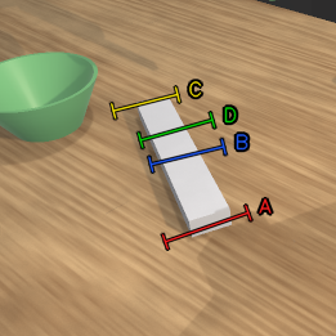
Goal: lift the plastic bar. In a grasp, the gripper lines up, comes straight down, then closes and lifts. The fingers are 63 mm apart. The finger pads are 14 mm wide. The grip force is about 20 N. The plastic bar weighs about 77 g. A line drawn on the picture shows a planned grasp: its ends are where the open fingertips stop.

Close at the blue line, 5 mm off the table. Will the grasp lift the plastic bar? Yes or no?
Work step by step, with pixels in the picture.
Open fingertips: [150, 164] and [223, 146]
Way in: clear.
The fingers overlap it by 11 mm from their tips.
Width at the pads: 29 mm
Once gripped, the pads press on it head-on.
Weight: about 77 g
Center of mass: [178, 156], 3 mm horizontally from the middle of where it's gripped
The pads can hold that.
Answer: Yes
